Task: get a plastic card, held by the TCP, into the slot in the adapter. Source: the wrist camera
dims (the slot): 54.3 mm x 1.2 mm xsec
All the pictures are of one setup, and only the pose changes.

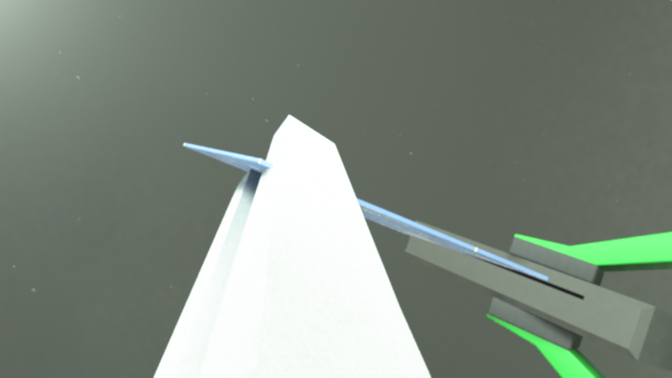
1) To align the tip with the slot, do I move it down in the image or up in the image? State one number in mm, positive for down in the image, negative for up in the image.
-0.1
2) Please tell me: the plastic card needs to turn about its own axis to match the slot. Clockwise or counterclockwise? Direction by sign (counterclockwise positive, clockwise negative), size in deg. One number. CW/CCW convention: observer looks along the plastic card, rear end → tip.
-3
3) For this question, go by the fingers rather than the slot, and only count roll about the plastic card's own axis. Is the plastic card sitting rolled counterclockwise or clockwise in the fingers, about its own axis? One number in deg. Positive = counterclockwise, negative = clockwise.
31
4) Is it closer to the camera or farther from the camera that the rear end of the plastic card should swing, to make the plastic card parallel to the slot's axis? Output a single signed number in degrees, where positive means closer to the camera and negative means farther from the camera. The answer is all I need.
8
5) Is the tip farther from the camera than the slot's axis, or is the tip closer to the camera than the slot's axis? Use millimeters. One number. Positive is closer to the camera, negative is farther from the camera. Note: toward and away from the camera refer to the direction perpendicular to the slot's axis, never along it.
7.9

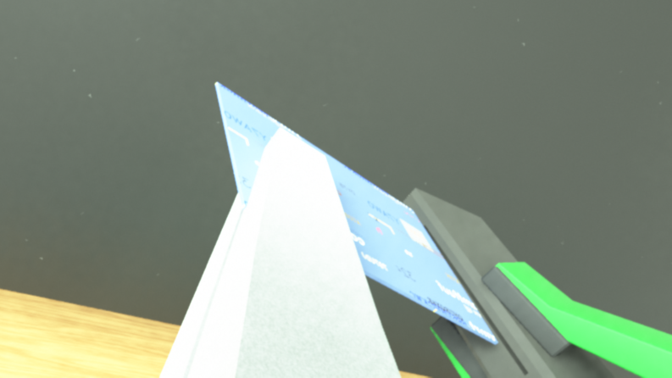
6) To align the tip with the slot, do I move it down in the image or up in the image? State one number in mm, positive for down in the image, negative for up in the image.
4.1
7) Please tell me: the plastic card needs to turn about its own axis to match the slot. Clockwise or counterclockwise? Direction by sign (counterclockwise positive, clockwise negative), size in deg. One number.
0
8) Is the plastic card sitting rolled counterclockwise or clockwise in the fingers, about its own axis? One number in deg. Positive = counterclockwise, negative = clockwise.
0
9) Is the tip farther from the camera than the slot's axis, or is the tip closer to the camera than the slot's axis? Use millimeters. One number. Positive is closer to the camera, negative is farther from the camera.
-6.7

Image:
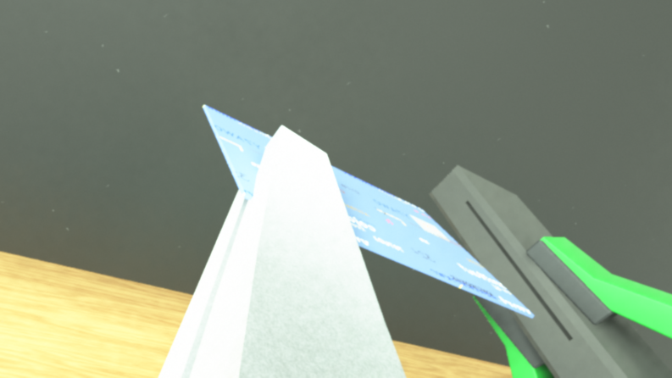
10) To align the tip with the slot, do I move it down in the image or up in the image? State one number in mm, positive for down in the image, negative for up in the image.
-3.1
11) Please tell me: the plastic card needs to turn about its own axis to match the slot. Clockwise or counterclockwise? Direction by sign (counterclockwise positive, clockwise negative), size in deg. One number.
-13
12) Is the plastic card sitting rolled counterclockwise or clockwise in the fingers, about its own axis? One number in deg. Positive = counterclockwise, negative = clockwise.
11
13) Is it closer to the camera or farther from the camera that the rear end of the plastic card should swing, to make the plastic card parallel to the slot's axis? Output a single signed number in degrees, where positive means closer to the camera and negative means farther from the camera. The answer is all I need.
6
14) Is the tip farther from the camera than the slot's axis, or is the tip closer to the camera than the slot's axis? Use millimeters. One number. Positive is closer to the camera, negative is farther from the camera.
-1.7

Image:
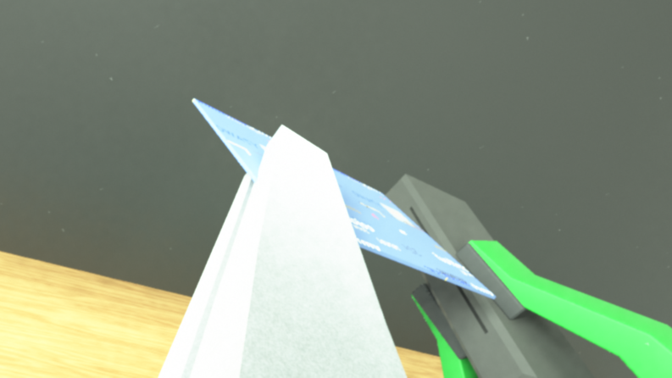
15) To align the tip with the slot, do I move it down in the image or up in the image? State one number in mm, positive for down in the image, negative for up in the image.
5.5
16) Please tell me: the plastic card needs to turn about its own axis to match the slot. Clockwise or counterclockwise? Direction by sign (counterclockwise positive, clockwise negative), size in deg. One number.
-13
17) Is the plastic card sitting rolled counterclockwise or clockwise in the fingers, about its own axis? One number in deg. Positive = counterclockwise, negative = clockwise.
10
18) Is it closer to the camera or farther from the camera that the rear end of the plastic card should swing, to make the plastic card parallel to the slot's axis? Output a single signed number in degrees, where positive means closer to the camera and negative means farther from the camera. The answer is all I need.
-8
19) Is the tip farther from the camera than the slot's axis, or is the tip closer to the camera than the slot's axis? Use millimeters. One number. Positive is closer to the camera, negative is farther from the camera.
3.6

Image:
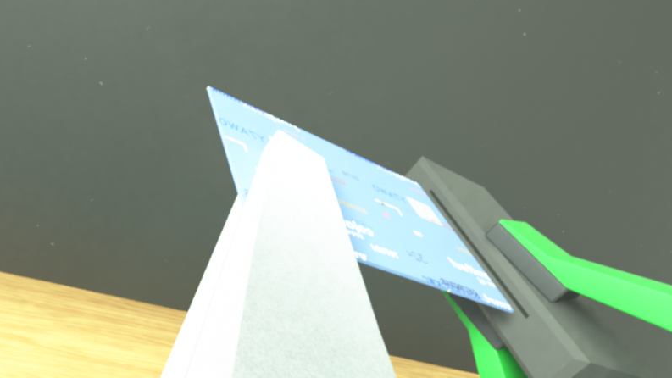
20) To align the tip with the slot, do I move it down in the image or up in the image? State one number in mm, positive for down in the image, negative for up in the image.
0.0
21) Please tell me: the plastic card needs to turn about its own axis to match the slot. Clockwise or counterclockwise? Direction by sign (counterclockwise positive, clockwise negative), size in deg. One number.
0
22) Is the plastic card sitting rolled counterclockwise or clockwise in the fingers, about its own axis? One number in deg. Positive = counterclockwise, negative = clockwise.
0
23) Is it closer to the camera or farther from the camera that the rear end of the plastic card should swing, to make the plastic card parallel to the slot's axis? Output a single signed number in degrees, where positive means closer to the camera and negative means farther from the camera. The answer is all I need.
0
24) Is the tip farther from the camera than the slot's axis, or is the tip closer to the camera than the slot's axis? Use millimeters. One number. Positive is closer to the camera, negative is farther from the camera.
0.0

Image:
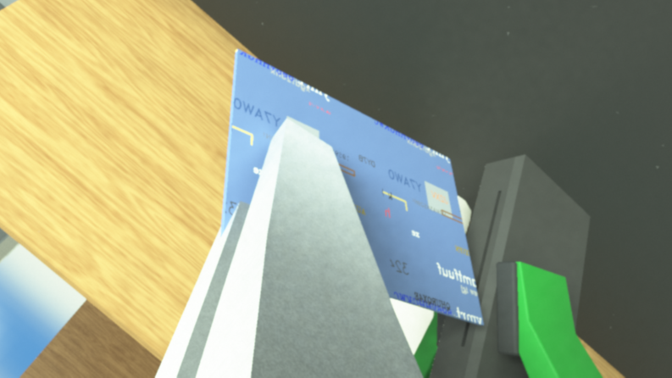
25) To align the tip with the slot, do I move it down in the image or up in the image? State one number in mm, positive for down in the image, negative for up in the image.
2.8
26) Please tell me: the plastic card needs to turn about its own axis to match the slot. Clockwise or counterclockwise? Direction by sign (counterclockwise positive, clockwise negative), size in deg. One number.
-14
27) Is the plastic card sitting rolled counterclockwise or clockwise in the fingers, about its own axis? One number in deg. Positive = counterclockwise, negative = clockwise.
-26
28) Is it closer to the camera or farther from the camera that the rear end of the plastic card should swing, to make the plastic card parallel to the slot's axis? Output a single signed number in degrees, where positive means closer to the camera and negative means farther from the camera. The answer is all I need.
-14
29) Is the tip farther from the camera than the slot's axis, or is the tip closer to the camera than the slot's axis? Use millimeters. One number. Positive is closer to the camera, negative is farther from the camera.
-1.8

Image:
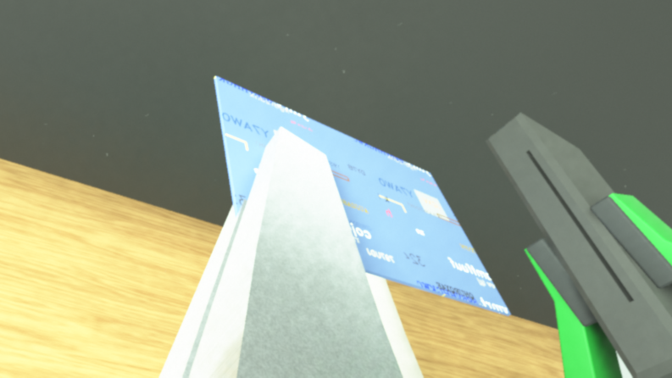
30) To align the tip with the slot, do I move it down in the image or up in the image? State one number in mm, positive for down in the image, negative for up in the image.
-18.6
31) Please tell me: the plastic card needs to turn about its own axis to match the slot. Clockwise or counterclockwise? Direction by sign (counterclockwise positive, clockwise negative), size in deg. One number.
-4
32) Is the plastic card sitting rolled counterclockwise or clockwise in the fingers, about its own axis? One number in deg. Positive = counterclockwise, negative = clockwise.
-7
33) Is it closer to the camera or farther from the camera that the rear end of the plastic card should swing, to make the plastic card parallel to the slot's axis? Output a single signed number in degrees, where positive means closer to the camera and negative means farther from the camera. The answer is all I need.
0
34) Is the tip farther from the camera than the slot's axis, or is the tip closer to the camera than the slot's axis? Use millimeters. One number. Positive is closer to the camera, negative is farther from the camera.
-16.3

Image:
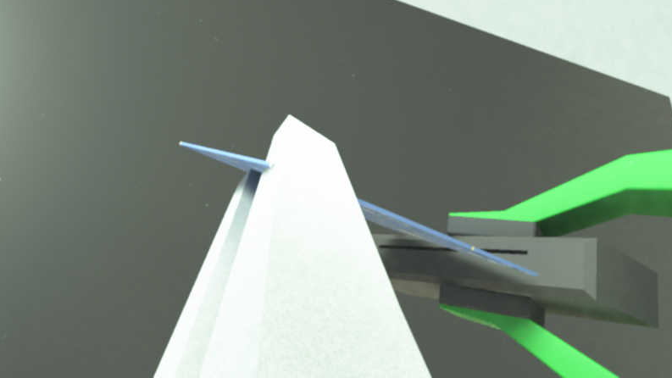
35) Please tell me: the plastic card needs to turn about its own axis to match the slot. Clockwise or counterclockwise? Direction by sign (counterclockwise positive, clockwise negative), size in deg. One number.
14
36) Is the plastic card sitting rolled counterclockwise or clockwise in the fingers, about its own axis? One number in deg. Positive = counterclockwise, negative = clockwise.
32
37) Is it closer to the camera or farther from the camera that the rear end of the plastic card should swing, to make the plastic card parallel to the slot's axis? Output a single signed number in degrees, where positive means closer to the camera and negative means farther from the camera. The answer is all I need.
4
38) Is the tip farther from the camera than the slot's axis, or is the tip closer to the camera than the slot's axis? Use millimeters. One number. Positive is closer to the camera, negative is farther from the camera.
6.4
